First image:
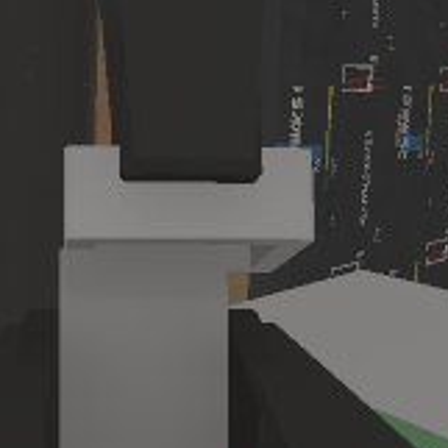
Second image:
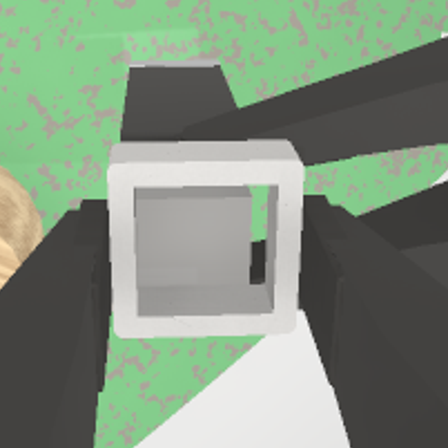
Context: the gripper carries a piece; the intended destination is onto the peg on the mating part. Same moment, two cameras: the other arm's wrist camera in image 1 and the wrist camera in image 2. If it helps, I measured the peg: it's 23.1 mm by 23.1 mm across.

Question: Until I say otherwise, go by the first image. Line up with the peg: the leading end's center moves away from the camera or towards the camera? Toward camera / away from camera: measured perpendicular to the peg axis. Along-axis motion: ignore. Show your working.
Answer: The first image: leading end at (180, 257), peg at (139, 260)
The second image: leading end at (202, 226), peg at (191, 254)
Let g be the gap along the axis, d the offset away from the first image's camera, and s the offset to the right in the first image
s ≈ 6.0 mm
In the first image it looks 0.4 mm out along the axis: 0.99 g - 0.14 d = 0.4
In the second image it looks 2.6 mm across the axis (right is positive): -0.99 d + 0.17 s = 2.6
Solving: g = 0.2 mm, d = -1.6 mm
Answer: Away

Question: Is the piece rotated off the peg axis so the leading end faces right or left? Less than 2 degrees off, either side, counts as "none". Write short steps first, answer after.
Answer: Leading end at (180, 257)
10 mm back along its center line: (179, 191)
If it were straight, that would be at (179, 191)
The difference has a component of 0.0 px left
At about 6.71 px/mm, that's 0.0 / 6.71 = 0.0 mm
Its back end leans asin(0.0 / 10) = 0° that way
Answer: none
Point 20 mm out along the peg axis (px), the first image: (138, 130)
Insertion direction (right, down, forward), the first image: [0.00, 1.00, -0.10]
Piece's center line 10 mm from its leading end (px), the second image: (205, 247)
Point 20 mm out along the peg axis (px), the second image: (196, 302)
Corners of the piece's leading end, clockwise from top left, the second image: (110, 142), (292, 139), (285, 302), (116, 306)
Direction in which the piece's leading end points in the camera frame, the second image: [0.00, -0.34, 0.94]
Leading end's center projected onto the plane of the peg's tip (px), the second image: (202, 226)
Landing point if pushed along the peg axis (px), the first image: (180, 258)
